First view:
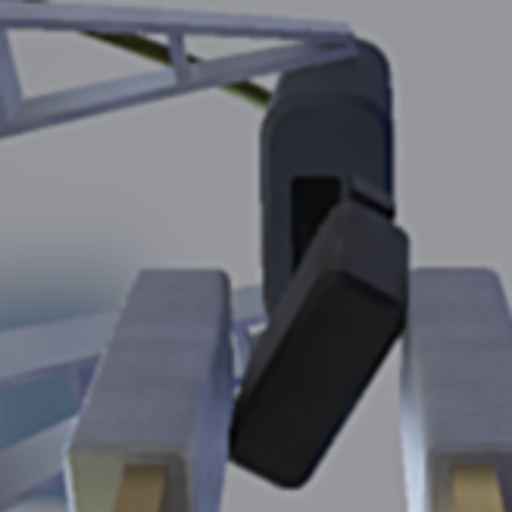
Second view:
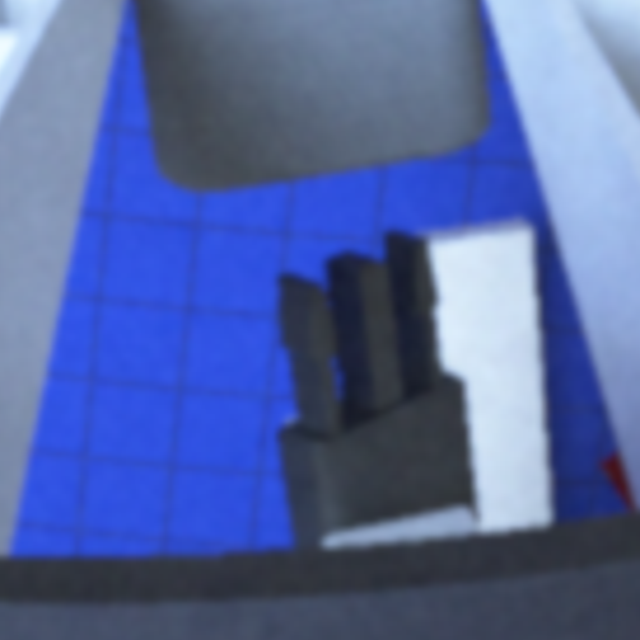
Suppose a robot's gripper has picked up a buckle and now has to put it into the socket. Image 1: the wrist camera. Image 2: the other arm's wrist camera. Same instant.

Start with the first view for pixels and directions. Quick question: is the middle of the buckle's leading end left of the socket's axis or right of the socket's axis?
right
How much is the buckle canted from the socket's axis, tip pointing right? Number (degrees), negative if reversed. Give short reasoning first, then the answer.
Tip at x=339, y=244
30 mm back along its center line: x=319, y=347
If it were straight, that would be at x=330, y=348
The difference has a component of 11.2 px left
At about 10.21 px/mm, that's 11.2 / 10.21 = 1.1 mm
Its back end leans asin(1.1 / 30) = 2° that way, so its tip points right
Final answer: 2
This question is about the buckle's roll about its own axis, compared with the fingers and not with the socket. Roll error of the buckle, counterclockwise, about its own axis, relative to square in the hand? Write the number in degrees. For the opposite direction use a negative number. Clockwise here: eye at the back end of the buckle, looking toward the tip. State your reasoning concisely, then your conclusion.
Across its tip, its midline runs from x=316, y=231 to x=362, y=256
Square in the fingers, that would run from x=313, y=243 to x=365, y=244
So it's rolled about 29° clockwise
Final answer: -29
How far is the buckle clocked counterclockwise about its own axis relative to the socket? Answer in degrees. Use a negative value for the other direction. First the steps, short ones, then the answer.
Across its tip, its midline runs from x=316, y=231 to x=362, y=256
Matched to the socket, that would run from x=313, y=243 to x=365, y=244
So it's rolled about 29° clockwise
Final answer: -29
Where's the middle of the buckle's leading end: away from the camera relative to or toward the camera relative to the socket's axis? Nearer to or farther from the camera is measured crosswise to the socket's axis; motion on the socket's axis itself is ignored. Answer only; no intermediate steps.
toward
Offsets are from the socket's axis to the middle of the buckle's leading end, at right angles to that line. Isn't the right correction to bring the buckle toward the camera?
No
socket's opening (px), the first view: x=316, y=246
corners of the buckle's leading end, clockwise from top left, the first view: x=350, y=173, x=396, y=198, x=328, y=312, x=284, y=288
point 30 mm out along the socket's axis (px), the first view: x=304, y=339
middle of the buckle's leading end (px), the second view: x=354, y=257
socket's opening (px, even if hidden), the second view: x=297, y=159
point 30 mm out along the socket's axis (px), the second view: x=328, y=408
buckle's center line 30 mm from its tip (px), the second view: x=383, y=489
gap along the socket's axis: 13.7 mm
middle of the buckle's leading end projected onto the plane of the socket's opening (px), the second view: x=340, y=141
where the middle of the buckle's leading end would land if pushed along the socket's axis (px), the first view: x=342, y=208
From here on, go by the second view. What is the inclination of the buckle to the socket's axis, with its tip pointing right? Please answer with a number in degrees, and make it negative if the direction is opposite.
0
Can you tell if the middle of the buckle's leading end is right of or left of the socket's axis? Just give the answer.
right
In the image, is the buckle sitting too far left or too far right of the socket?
Right
